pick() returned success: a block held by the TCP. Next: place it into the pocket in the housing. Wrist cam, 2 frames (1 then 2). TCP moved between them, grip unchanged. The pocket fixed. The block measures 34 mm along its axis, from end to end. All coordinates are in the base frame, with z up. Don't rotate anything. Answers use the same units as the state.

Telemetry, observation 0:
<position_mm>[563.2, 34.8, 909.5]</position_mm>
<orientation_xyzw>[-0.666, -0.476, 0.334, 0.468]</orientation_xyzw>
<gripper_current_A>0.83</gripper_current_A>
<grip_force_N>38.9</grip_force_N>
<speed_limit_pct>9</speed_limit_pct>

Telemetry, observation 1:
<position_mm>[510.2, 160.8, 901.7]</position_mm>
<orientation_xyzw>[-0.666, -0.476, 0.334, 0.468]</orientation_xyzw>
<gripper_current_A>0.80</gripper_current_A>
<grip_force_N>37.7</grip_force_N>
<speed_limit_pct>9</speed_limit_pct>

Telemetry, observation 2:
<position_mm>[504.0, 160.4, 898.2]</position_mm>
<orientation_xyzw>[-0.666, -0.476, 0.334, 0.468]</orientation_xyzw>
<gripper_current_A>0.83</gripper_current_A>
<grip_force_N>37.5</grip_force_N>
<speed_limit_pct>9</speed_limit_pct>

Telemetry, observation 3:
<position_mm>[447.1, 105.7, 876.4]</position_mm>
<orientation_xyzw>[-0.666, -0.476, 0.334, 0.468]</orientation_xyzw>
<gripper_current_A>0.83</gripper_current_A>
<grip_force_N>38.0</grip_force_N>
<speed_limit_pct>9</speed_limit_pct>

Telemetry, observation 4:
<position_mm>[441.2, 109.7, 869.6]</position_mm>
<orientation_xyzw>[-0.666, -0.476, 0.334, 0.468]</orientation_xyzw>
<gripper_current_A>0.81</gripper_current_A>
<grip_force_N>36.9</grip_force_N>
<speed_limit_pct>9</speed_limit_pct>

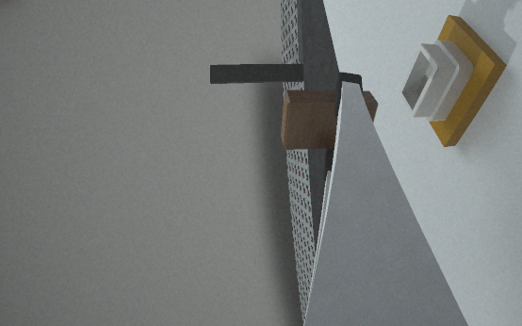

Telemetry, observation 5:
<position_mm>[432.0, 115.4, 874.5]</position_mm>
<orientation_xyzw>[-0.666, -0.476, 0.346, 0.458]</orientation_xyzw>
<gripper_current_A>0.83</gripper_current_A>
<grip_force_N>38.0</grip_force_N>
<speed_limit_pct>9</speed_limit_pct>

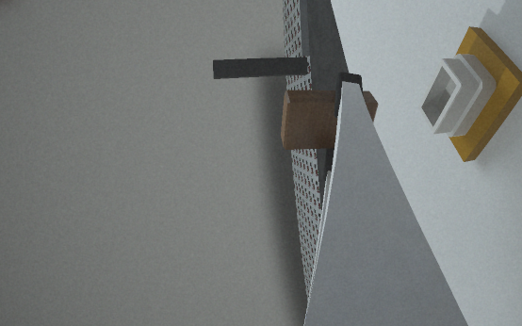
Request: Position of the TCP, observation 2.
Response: [504.0, 160.4, 898.2]
